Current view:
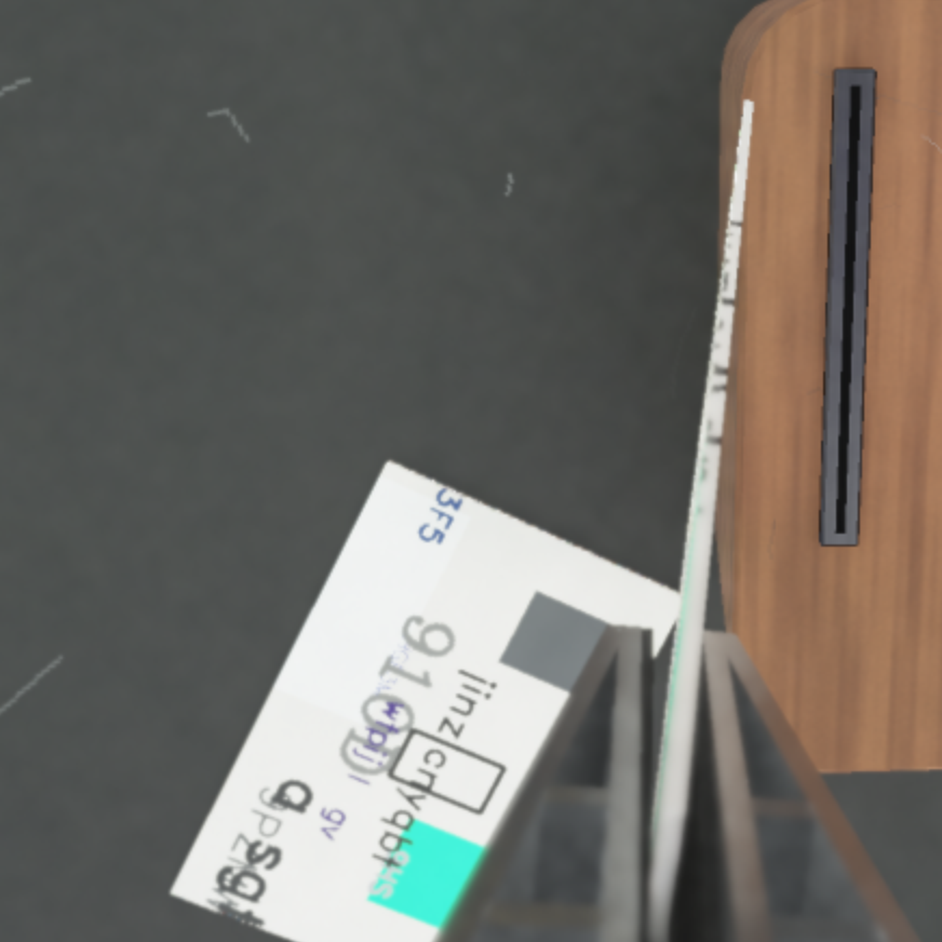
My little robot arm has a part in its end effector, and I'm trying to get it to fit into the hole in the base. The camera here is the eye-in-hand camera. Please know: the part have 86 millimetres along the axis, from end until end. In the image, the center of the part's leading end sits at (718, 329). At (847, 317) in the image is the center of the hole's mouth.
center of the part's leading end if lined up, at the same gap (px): (859, 336)
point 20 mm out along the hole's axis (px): (874, 363)
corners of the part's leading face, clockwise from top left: (742, 112), (751, 113), (697, 512), (690, 511)
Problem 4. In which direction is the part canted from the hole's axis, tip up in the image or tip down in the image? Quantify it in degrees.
up, 17°
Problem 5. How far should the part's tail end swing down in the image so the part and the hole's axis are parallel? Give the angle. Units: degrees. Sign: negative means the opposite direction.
-17
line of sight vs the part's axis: 31°
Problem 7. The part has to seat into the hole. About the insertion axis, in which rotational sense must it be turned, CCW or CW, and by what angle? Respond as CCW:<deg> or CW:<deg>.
CCW:6
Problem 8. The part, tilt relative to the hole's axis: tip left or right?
right
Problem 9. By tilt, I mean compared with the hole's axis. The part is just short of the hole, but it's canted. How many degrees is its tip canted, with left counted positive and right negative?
-6°
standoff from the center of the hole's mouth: 9 mm
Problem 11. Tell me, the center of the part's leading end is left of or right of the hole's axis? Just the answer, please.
left
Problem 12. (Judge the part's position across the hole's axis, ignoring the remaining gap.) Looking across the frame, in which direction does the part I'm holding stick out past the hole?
To the left.
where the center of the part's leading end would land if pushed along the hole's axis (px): (715, 310)
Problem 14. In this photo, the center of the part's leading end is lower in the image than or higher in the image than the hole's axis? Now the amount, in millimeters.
higher, 1 mm
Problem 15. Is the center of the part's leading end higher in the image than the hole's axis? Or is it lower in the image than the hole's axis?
higher
